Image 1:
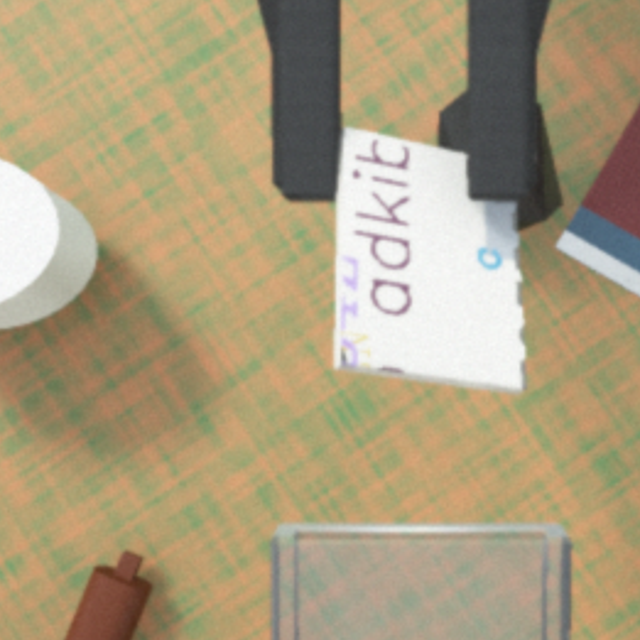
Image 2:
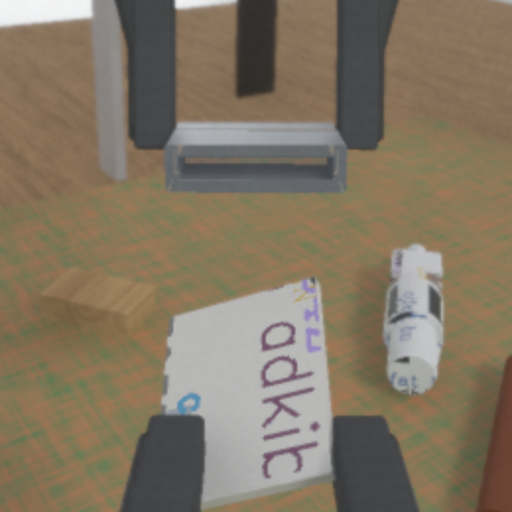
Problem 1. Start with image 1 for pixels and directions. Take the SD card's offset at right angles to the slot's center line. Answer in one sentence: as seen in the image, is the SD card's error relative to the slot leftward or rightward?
Its error is rightward.
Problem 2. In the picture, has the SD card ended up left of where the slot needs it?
No
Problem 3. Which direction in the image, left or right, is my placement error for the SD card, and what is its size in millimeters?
Right, 1.4 mm
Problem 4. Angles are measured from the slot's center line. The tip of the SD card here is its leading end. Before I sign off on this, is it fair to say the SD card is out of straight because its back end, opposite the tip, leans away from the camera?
Yes
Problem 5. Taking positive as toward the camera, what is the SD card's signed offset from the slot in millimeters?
-17.7 mm
